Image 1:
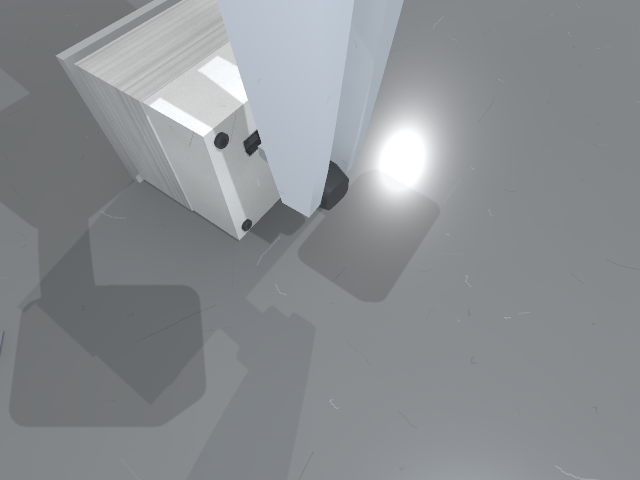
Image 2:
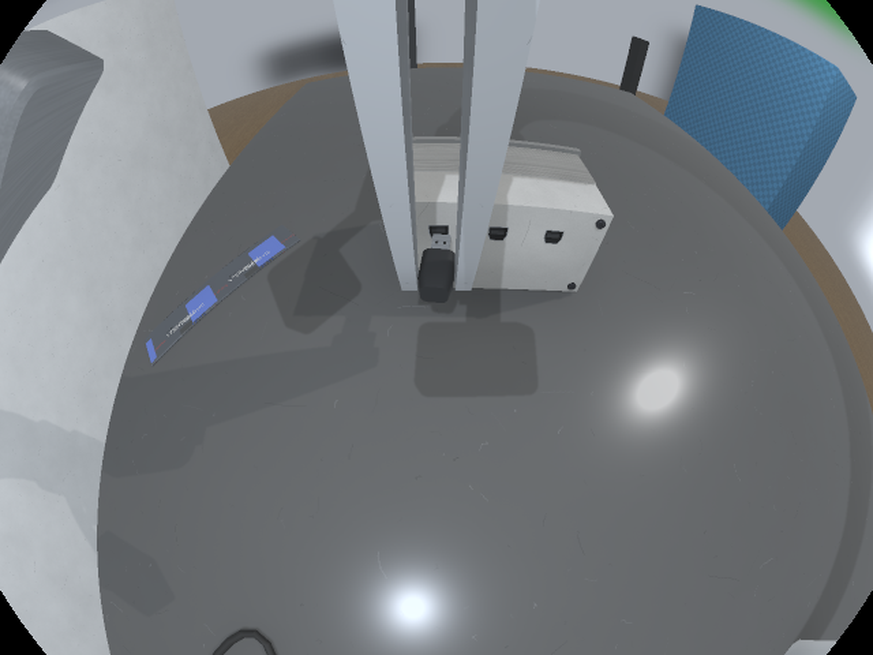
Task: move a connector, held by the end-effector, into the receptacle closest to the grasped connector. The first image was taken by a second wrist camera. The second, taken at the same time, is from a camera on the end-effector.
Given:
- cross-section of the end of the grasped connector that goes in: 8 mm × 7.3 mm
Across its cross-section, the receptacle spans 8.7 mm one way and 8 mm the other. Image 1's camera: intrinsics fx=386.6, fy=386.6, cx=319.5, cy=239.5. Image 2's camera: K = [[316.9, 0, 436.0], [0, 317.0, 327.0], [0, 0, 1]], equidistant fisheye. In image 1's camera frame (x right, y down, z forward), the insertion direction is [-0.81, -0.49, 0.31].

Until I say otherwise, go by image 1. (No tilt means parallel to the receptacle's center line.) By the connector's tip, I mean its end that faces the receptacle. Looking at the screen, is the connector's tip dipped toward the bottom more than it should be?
No
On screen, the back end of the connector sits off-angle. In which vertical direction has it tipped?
Down
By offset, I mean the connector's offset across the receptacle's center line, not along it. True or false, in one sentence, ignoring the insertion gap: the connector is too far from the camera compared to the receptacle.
True, it is too far from the camera.
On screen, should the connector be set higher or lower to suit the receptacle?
lower
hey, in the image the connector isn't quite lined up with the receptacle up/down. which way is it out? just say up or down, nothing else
up
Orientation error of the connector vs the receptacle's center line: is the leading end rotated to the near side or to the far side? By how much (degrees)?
far side, 3°
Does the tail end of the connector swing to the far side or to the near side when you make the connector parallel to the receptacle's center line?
far side
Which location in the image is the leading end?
(266, 147)
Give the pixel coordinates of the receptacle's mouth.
(253, 143)
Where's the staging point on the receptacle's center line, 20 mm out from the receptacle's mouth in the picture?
(298, 167)
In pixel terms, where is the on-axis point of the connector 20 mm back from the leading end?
(308, 175)
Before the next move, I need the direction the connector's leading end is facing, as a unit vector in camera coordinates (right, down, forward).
[-0.76, -0.55, 0.35]
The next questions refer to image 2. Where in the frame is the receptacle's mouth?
(438, 232)
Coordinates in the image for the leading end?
(441, 239)
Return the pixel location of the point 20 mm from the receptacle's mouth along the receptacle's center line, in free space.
(437, 262)
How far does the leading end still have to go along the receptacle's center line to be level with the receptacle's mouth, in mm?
4.7 mm
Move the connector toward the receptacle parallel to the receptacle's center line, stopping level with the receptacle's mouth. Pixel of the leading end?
(442, 233)
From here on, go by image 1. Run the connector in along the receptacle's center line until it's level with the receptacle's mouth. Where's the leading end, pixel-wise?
(256, 142)
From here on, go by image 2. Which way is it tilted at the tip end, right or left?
right
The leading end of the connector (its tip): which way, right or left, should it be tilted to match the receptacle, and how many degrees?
Left, 5°
